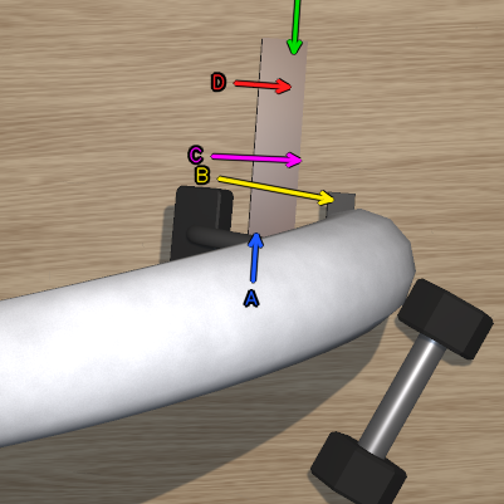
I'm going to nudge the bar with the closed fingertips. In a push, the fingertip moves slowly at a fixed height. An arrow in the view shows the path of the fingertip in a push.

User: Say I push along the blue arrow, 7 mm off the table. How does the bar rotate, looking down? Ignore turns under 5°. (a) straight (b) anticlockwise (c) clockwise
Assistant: a
